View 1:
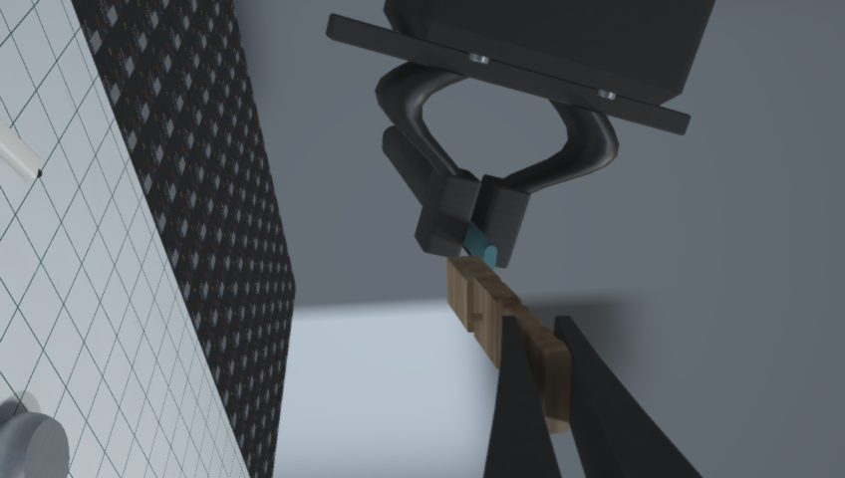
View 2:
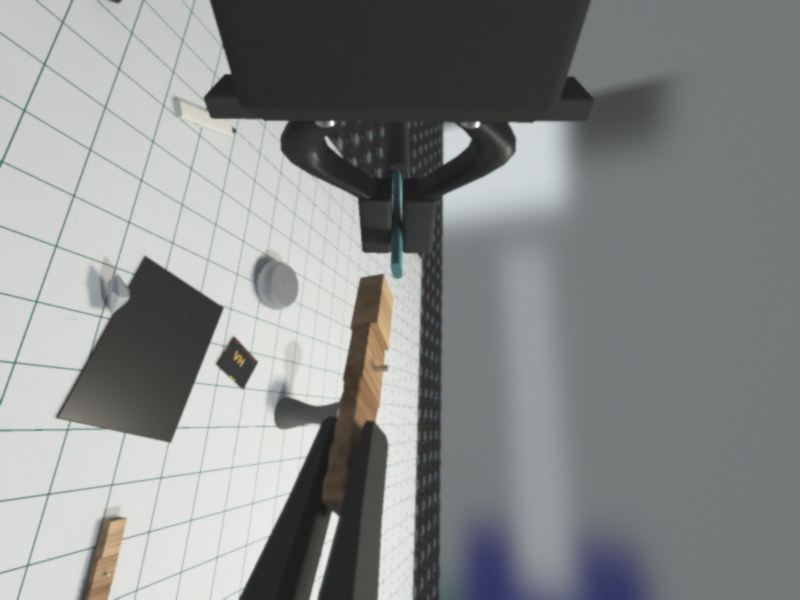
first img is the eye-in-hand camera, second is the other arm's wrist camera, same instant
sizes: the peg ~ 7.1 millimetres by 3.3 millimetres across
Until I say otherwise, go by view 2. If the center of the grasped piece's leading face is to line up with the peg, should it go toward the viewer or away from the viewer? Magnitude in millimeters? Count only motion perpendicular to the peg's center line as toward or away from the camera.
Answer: toward, 6.1 mm
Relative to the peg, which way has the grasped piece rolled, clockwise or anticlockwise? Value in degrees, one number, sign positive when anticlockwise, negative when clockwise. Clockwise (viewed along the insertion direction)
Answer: 6
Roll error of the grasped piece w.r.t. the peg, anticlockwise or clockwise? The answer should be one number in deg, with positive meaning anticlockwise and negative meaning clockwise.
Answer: 6
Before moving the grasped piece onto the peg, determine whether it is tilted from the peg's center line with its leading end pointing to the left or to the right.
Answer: right
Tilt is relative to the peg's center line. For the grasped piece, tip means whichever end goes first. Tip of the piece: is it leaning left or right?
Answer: Right.
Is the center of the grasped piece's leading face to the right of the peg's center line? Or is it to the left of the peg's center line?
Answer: left
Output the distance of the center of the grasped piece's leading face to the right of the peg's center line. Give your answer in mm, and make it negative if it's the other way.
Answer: -6.2
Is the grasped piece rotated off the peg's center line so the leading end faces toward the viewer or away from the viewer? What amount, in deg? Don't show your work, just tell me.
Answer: away, 6°
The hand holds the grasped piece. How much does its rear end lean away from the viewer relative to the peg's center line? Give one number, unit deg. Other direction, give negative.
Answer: -6
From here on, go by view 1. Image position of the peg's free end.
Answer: [490, 259]
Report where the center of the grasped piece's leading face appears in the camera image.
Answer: [462, 278]
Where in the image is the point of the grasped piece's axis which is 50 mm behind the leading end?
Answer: [524, 352]
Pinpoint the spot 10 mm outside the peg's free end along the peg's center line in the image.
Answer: [502, 273]
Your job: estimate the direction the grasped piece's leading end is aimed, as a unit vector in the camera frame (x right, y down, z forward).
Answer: [-0.18, -0.22, 0.96]
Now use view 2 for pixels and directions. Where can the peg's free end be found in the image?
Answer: [396, 271]
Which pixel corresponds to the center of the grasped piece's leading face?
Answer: [377, 288]
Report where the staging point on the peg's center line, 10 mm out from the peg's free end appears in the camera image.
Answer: [396, 294]
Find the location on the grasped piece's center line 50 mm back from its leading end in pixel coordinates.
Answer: [356, 430]
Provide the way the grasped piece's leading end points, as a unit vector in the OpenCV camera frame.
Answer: [0.06, -0.68, 0.73]
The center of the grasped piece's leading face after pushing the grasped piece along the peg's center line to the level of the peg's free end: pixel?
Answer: [377, 283]
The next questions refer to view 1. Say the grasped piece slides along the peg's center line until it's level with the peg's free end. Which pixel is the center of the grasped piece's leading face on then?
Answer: [460, 275]
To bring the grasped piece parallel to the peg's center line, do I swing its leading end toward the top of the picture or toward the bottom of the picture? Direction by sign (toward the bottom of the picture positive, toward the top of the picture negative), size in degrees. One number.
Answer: -6
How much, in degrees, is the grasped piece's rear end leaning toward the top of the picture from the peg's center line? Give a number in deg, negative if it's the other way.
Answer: 6
